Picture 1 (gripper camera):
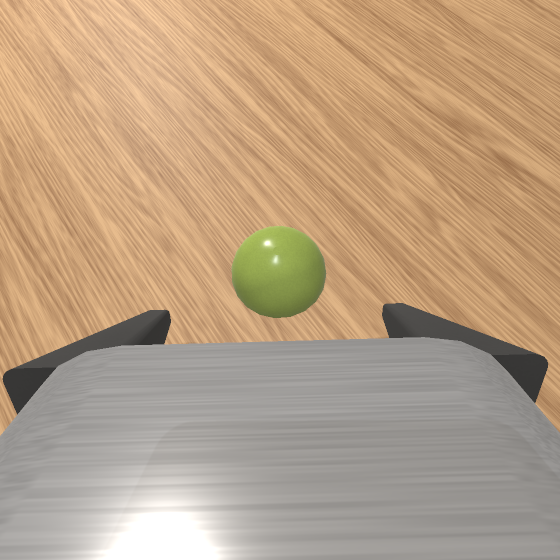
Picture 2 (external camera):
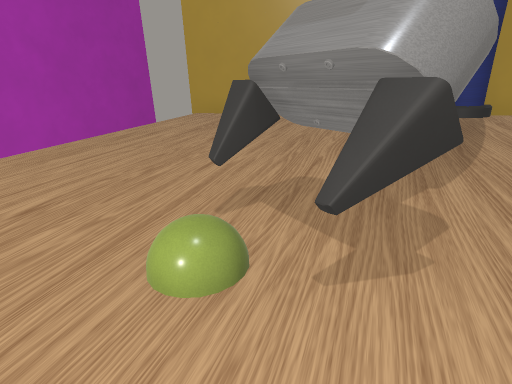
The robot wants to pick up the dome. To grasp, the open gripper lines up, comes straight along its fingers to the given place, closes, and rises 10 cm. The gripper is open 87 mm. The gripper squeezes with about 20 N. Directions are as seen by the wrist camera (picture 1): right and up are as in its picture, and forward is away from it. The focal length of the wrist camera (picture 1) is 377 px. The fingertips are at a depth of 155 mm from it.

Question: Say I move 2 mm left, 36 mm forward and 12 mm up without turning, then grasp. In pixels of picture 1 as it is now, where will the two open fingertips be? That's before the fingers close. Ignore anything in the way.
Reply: (187, 285) and (360, 281)

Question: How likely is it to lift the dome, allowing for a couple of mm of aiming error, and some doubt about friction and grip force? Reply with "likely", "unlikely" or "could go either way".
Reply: could go either way
